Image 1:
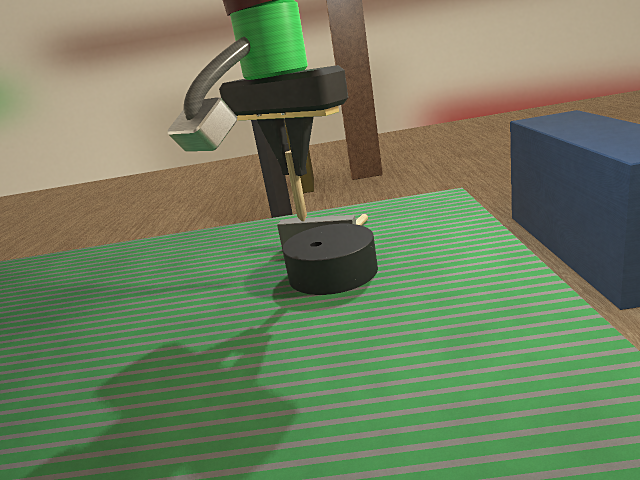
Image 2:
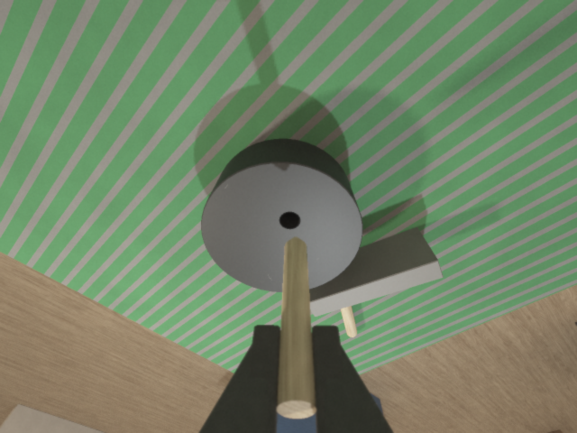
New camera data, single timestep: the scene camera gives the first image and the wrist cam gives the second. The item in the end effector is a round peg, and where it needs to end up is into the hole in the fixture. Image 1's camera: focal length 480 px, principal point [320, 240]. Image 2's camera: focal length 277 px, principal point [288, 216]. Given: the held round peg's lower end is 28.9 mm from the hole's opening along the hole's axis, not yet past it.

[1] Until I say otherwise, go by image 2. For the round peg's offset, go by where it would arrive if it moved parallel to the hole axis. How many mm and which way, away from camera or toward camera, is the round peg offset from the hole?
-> 9 mm toward the camera.
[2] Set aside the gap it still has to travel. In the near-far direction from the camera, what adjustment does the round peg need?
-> Move it farther from the camera.
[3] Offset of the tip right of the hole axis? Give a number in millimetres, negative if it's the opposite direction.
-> 3
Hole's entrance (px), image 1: [316, 244]
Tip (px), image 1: [303, 221]
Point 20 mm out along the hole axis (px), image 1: [312, 226]
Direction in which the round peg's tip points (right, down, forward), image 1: [0.16, 0.92, 0.36]
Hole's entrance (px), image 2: [289, 220]
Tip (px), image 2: [295, 239]
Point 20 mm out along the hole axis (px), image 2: [289, 242]
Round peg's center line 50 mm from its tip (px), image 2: [296, 333]
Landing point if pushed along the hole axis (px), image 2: [295, 207]
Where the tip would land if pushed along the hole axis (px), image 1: [308, 246]
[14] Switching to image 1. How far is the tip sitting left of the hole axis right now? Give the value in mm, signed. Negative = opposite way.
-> 9
